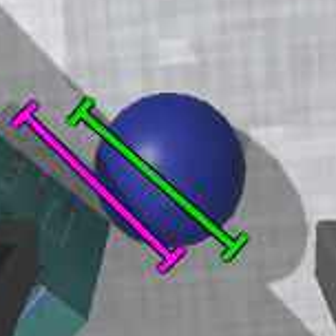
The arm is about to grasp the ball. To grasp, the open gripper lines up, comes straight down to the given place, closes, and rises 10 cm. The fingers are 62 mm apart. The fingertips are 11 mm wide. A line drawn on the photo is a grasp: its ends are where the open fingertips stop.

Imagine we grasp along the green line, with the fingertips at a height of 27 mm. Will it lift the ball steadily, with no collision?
Yes.
